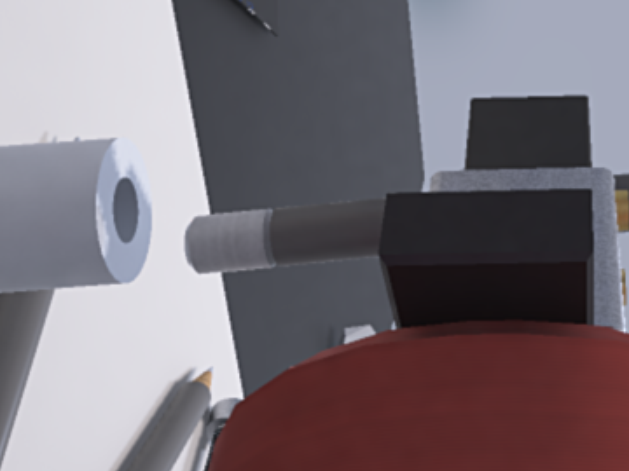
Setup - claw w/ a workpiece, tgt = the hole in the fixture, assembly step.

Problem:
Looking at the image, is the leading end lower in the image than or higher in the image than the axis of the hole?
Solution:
lower
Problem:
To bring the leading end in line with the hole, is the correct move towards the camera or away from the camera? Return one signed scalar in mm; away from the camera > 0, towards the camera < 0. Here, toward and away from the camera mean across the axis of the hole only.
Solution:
0.8
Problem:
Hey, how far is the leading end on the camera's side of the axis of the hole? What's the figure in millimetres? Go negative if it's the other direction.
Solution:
0.8
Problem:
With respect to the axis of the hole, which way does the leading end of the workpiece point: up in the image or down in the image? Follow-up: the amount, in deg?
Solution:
down, 1.5°
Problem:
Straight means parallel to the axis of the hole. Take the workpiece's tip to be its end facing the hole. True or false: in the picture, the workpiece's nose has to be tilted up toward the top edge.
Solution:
True
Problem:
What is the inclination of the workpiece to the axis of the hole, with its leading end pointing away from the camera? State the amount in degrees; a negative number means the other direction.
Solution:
1.9
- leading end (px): (192, 245)
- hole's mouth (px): (126, 209)
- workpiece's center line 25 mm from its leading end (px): (363, 228)
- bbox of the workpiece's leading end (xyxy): [184, 223, 199, 268]
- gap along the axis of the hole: 9.7 mm
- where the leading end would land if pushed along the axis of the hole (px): (124, 250)
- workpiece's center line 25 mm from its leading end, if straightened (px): (365, 233)
